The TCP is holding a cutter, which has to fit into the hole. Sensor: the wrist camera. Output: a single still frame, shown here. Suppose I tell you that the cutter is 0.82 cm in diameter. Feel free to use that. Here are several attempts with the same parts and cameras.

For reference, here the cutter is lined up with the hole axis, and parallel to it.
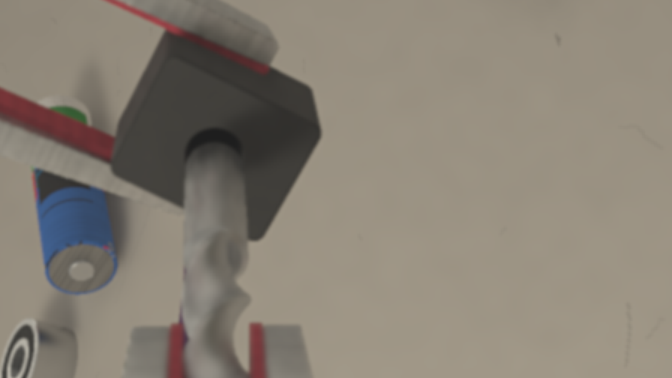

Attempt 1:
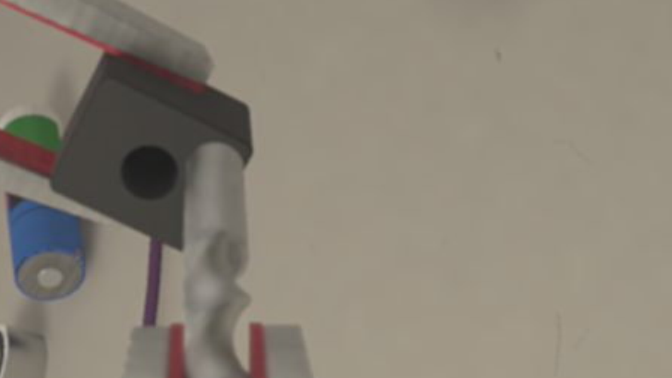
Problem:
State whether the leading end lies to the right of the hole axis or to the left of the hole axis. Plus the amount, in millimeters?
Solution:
right, 9.6 mm
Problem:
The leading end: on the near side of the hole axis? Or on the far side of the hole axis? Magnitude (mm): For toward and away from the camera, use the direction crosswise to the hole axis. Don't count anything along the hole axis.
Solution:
near side, 5.1 mm

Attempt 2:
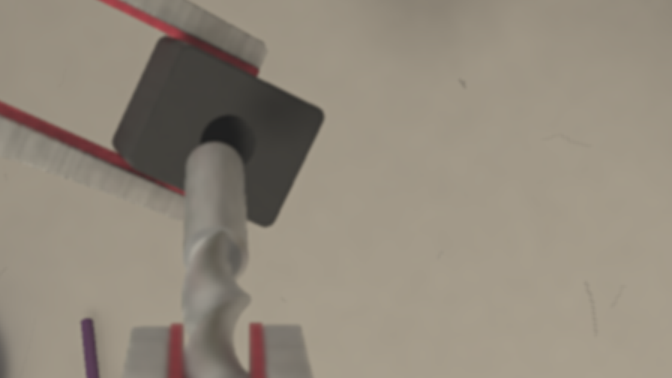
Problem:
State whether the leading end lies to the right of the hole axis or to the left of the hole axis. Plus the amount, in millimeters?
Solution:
left, 5.7 mm
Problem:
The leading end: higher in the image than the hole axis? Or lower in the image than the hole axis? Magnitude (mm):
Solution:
lower, 1.0 mm

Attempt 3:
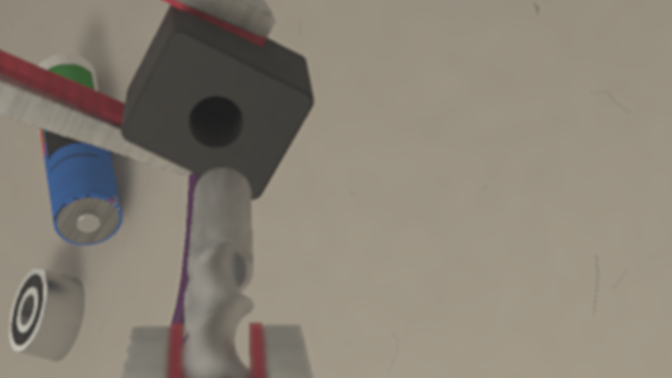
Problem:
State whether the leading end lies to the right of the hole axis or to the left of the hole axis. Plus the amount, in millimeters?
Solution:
right, 0.8 mm
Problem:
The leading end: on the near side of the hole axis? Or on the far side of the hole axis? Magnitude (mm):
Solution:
far side, 1.1 mm

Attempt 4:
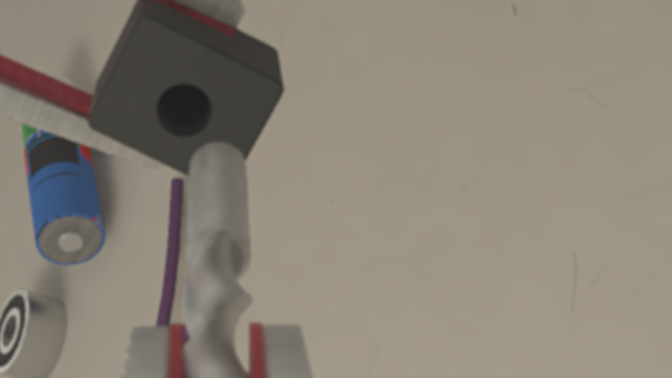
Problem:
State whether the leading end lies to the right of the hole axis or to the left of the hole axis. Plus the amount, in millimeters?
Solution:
right, 5.2 mm
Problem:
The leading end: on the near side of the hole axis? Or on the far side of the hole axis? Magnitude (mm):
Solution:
far side, 0.8 mm

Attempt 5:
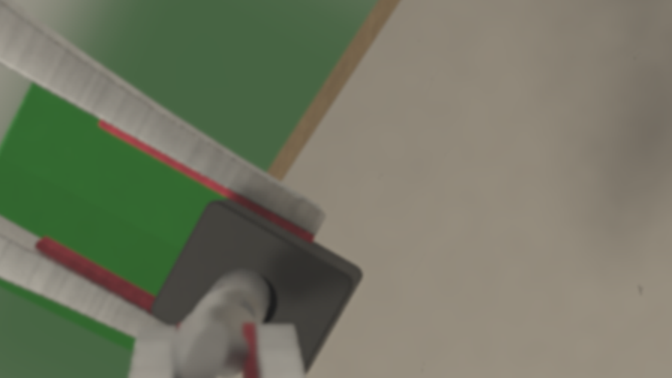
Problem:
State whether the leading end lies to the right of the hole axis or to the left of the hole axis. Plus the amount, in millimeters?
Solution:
0.0 mm
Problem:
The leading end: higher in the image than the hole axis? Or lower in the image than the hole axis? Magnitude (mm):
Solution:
higher, 1.4 mm

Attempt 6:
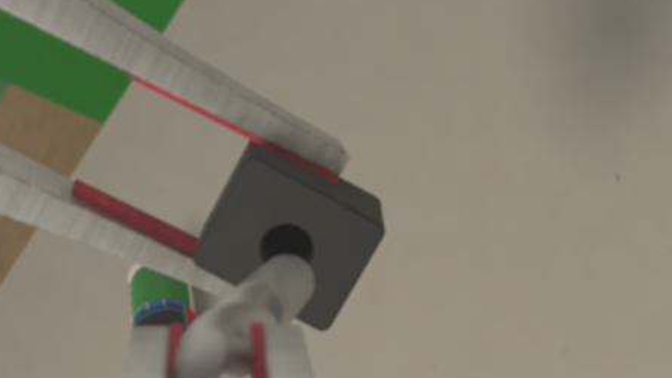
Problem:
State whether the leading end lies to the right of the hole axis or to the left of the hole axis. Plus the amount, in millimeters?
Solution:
right, 0.7 mm
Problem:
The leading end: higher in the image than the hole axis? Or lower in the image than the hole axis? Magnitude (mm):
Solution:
higher, 1.1 mm

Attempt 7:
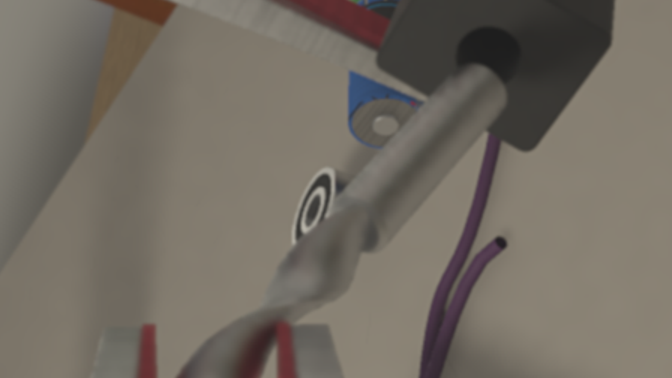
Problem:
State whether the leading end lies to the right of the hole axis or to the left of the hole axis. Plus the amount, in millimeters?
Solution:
0.0 mm
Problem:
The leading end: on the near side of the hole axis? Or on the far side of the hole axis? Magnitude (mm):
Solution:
far side, 1.3 mm
